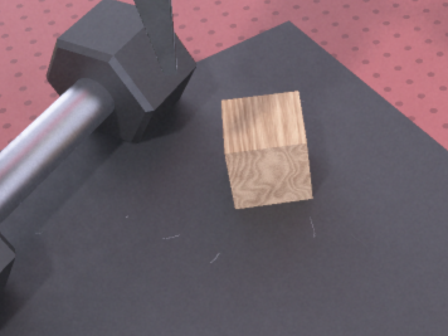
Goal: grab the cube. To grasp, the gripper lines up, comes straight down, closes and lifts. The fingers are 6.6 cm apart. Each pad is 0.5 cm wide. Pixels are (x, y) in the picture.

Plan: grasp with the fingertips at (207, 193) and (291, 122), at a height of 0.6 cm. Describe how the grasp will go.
It slips out as the fingers close.
